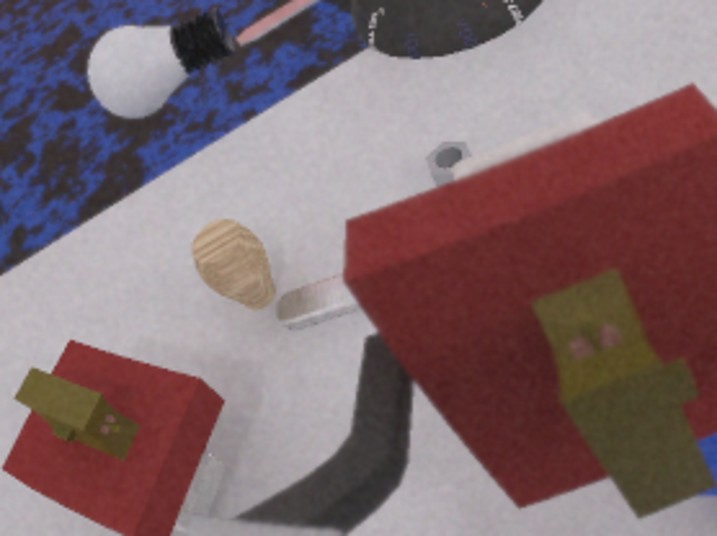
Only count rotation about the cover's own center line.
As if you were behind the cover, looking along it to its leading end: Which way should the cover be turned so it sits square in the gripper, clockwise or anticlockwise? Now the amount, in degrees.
Clockwise, 16 degrees
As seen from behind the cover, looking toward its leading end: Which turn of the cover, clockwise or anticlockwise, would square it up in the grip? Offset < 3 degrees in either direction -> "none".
Clockwise
